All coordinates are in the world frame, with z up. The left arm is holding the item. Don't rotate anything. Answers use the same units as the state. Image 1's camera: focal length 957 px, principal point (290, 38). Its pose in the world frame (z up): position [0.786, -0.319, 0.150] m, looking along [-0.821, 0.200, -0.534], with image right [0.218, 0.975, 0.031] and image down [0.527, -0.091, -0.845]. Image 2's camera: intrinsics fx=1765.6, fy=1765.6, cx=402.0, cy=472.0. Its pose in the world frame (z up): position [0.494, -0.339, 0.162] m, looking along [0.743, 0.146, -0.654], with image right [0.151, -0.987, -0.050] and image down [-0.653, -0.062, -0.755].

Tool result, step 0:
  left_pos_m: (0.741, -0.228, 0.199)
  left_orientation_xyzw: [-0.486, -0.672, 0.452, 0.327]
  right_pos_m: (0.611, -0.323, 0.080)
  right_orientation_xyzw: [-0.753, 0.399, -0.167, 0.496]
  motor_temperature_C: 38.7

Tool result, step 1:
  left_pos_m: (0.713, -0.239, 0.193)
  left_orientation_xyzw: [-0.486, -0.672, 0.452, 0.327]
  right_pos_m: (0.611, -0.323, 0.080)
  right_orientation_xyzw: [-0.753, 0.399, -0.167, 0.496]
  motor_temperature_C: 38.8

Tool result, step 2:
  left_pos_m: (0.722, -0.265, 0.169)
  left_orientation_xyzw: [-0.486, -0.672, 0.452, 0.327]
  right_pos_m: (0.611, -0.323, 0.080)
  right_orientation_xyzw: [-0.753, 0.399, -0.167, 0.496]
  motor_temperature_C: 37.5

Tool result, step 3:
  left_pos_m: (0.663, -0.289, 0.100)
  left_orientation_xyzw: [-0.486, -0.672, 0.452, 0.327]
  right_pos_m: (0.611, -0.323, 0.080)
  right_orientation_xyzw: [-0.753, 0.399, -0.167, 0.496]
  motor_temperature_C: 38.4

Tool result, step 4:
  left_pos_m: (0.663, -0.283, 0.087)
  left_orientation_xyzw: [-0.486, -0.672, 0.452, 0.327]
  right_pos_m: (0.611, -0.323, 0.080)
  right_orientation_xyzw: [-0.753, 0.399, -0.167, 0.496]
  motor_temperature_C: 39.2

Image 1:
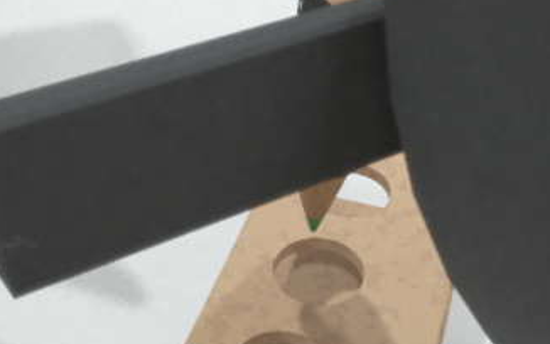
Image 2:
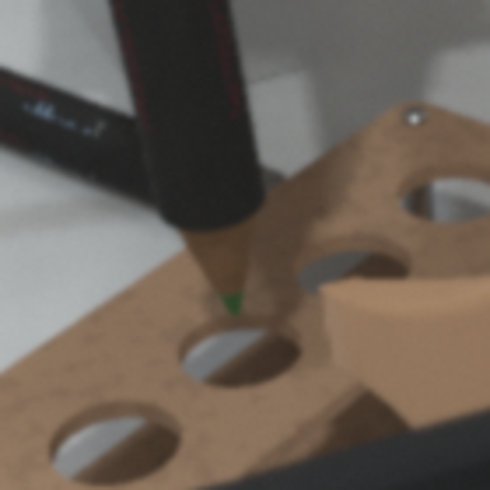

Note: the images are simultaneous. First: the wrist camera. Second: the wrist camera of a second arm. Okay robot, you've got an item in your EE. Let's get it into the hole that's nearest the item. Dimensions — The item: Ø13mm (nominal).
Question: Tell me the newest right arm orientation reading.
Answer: [-0.753, 0.399, -0.167, 0.496]
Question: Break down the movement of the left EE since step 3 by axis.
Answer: (0.000, 0.006, -0.013)
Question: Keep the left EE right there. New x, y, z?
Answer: (0.663, -0.283, 0.087)
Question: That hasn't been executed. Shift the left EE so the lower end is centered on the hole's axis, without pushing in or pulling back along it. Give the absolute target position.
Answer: (0.666, -0.282, 0.087)
